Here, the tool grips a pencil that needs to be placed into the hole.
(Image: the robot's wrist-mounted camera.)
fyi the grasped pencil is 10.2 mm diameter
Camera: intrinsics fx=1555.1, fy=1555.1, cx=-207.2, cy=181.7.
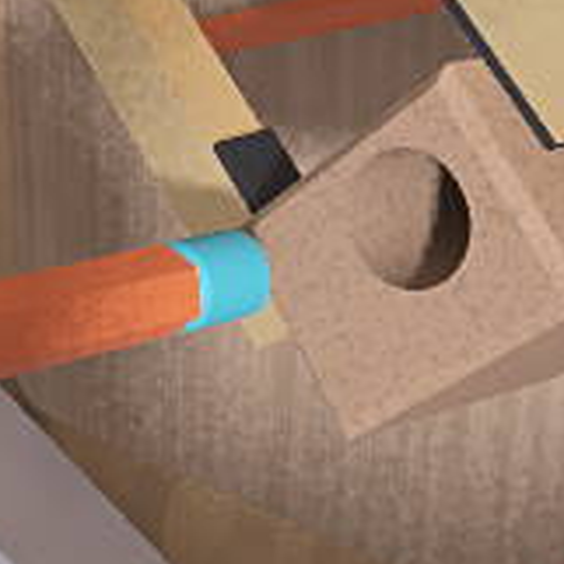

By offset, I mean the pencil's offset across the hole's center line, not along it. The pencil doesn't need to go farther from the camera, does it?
No, it doesn't.
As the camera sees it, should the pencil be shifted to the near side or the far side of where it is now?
the near side
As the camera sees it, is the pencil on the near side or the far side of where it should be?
the far side
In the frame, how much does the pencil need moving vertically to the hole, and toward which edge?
1.9 mm, toward the top edge
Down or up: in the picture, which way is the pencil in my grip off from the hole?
down
